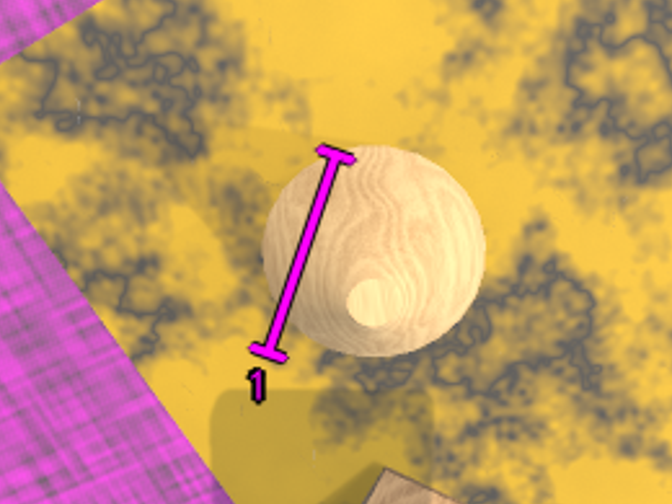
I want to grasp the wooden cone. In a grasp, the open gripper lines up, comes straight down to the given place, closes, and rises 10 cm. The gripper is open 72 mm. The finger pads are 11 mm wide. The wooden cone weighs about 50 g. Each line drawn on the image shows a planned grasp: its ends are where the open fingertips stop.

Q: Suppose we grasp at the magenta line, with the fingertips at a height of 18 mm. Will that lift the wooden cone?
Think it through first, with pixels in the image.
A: Open fingertips: [268, 352] and [336, 154]
Way in: clear.
The fingers overlap it by 10 mm from their tips.
They meet a corner or a slope.
That's too steep for friction to hold.
Answer: No.
